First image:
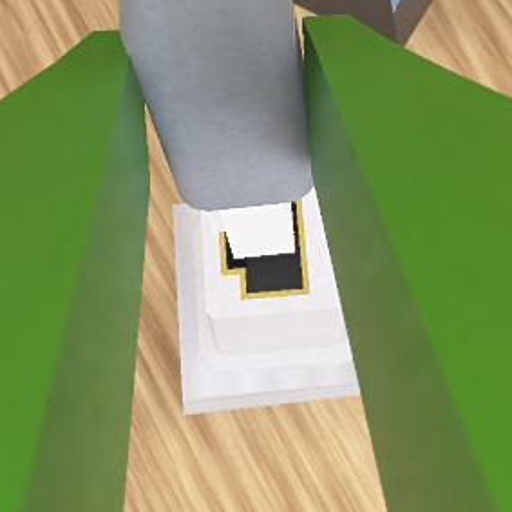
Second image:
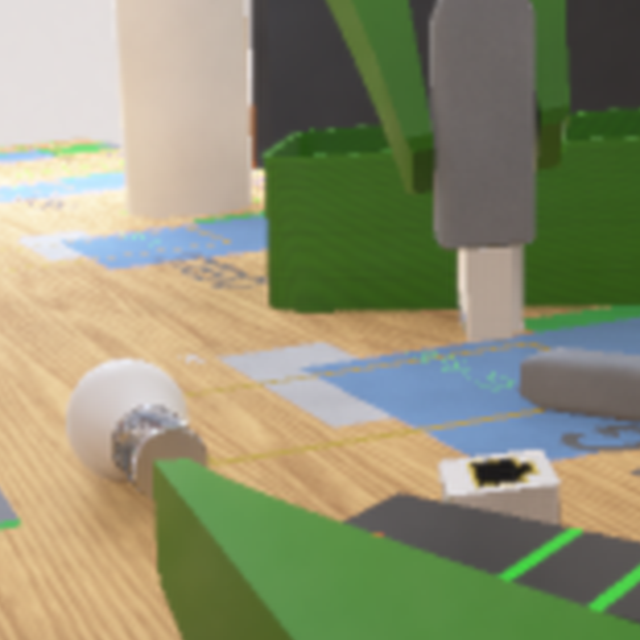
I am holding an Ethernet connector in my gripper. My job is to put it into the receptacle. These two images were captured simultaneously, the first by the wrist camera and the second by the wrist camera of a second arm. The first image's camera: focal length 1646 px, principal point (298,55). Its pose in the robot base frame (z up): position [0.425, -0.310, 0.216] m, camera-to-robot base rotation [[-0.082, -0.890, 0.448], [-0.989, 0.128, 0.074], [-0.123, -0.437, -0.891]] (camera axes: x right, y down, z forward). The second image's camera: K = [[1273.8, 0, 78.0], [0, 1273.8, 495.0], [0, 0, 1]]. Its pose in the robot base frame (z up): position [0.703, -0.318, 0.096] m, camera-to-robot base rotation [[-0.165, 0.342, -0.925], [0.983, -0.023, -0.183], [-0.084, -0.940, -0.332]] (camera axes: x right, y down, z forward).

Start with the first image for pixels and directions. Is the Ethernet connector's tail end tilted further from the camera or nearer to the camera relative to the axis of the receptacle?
further
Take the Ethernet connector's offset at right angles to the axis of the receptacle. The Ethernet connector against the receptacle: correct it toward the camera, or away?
away
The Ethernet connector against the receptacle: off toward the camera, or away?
toward the camera
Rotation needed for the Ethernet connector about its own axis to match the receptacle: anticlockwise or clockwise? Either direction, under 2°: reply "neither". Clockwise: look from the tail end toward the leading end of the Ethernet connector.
neither
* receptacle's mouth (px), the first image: (271,245)
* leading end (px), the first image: (261,207)
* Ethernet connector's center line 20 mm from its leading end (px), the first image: (239,126)
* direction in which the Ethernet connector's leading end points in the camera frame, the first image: [0.09, 0.48, 0.87]
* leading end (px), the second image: (485,331)
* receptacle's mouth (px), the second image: (496,472)
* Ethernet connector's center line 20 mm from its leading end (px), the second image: (483,207)
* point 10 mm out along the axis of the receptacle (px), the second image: (491,414)
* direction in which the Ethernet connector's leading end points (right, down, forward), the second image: [0.13, 0.92, 0.36]
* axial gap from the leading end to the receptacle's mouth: 22.9 mm
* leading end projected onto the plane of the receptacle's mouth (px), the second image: (497,464)
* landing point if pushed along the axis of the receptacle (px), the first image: (268,275)
